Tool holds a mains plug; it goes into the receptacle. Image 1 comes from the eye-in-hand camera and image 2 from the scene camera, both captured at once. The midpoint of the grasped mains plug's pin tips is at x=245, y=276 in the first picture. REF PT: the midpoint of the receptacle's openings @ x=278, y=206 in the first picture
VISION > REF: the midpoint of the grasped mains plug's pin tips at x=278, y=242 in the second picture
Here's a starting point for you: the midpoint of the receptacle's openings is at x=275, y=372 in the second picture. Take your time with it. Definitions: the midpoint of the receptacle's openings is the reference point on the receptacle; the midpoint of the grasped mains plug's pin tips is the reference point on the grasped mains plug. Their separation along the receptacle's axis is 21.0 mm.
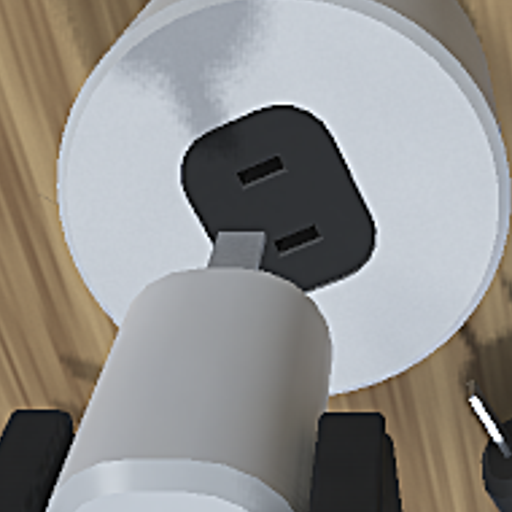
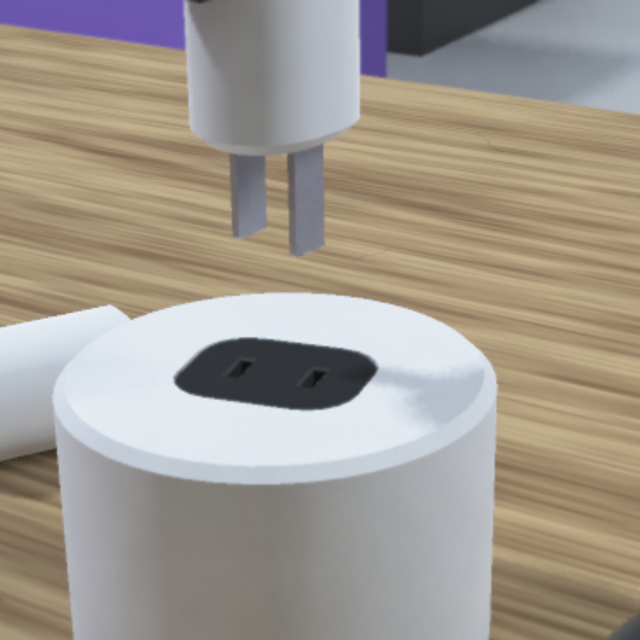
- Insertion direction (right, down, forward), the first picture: [0.02, -0.54, 0.84]
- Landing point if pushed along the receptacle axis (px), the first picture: x=262, y=214
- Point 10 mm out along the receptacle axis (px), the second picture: x=274, y=314
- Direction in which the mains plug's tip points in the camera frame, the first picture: [0.02, -0.54, 0.84]
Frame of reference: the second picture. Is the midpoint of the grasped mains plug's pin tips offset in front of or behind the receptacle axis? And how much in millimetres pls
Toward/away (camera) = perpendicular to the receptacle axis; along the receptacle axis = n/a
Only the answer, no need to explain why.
Behind, 2.8 mm
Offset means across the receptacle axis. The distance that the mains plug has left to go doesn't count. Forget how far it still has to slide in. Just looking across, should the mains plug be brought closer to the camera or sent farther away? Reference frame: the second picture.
closer
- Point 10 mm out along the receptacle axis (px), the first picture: x=272, y=234
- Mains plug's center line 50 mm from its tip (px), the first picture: x=187, y=502
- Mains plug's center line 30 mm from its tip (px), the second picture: x=273, y=54
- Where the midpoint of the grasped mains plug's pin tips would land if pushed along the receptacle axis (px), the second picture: x=281, y=365
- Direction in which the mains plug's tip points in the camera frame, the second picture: [0.05, 0.88, 0.46]
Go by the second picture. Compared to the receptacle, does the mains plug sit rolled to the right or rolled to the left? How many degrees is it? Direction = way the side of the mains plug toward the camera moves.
Left, 24°
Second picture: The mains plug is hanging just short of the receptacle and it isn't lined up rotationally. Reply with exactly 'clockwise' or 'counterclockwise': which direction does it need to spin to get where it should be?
counterclockwise
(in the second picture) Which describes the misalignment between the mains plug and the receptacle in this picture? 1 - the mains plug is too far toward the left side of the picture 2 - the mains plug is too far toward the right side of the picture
2
